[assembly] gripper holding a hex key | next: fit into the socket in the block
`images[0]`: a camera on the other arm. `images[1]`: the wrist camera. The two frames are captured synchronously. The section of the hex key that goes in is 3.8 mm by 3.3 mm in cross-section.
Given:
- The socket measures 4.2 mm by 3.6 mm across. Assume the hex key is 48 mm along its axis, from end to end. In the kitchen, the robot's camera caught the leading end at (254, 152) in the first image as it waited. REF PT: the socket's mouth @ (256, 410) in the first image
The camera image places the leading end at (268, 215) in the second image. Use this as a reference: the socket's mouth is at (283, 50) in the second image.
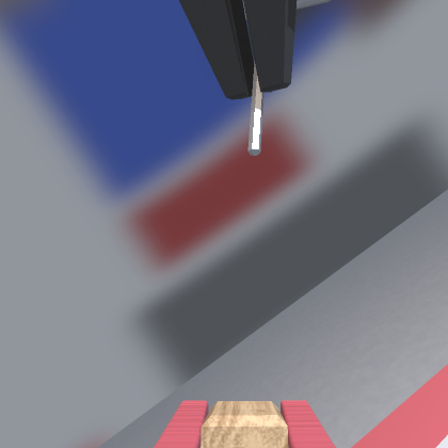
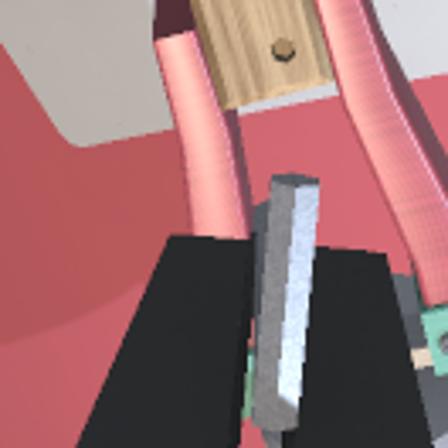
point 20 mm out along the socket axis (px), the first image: (255, 326)
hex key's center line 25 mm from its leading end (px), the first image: (258, 86)
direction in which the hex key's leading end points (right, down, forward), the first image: [-0.07, 0.94, -0.33]
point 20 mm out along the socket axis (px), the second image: (279, 82)
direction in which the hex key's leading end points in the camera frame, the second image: [-0.02, -0.37, 0.93]
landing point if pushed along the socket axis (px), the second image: (286, 60)
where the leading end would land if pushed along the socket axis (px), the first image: (257, 412)

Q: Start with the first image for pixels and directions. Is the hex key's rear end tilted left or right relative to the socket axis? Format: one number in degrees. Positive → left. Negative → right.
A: -4

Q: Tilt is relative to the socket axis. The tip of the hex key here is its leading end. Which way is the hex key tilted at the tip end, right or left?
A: Left

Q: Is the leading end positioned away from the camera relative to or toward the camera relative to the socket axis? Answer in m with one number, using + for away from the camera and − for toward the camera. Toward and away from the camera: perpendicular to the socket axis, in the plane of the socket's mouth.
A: -0.002

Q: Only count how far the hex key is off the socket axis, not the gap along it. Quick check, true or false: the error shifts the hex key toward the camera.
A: True

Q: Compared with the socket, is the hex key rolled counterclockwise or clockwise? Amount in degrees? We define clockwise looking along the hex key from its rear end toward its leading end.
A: Hard to tell from this view: somewhere between 47° clockwise and 13° clockwise. I'd look again from closer, or from another side.

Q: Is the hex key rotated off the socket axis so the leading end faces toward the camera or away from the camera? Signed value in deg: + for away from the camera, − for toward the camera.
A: -3

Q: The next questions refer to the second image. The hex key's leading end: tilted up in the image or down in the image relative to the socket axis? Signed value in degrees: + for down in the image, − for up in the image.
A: 4

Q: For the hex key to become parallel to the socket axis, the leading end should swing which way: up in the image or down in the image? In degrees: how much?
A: up, 4°
